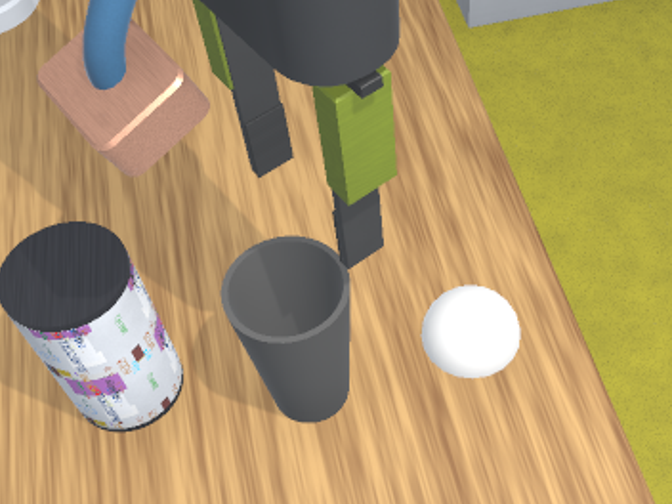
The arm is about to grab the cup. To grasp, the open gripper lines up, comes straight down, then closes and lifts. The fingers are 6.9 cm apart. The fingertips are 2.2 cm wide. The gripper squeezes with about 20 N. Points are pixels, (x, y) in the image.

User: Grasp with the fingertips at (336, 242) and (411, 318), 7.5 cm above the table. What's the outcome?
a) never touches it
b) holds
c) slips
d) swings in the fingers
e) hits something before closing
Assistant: a
